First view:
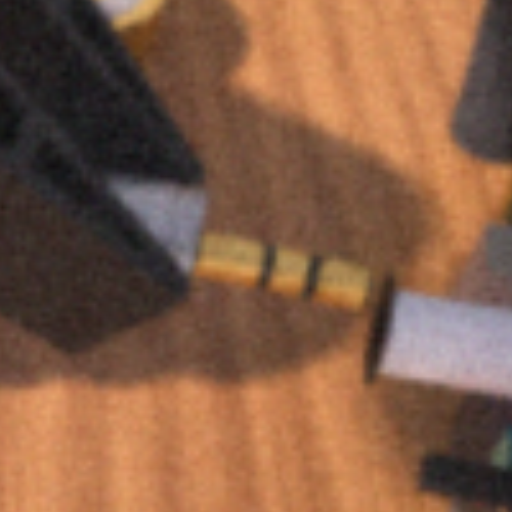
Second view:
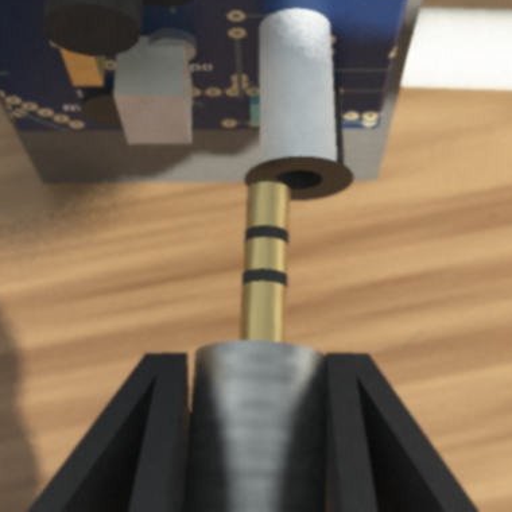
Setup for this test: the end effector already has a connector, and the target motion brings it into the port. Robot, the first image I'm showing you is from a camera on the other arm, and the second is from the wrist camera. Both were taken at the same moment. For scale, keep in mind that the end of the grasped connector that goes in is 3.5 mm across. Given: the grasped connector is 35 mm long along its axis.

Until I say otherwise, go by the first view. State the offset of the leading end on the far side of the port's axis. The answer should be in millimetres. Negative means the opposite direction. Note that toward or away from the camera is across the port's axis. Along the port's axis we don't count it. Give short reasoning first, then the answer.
The first view: leading end at (370, 289), port at (379, 330)
The second view: leading end at (269, 184), port at (298, 179)
Let g be the gap along the axis, d the offset away from the first view's camera, and s the offset downward in the first view
s ≈ -3.0 mm
In the first view it looks 1.3 mm out along the axis: 0.98 g + 0.18 d = 1.3
In the second view it looks -2.4 mm across the axis (right is positive): -0.76 d + 0.65 s = -2.4
Solving: g = 1.2 mm, d = 0.6 mm
So: 0.6
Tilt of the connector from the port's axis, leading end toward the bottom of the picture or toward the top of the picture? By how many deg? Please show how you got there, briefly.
Leading end at (370, 289)
10 mm back along its center line: (242, 262)
If it were straight, that would be at (242, 266)
The difference has a component of 4.3 px toward the top of the picture
At about 12.71 px/mm, that's 4.3 / 12.71 = 0.3 mm
Its tail end leans asin(0.3 / 10) = 2° that way, so its leading end points toward the bottom of the picture
So: 2° down
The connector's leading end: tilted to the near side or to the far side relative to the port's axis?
Near side
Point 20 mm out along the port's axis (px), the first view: (124, 283)
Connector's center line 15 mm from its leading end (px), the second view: (260, 370)
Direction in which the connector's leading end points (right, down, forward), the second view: [0.04, -0.88, 0.47]
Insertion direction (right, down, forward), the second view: [-0.01, -0.88, 0.47]
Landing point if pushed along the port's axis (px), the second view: (268, 171)
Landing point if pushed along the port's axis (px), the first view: (386, 292)
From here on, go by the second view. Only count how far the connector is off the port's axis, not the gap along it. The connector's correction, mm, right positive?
2.5 mm
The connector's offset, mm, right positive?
-2.5 mm
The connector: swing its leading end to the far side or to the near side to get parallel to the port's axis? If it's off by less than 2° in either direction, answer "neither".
neither
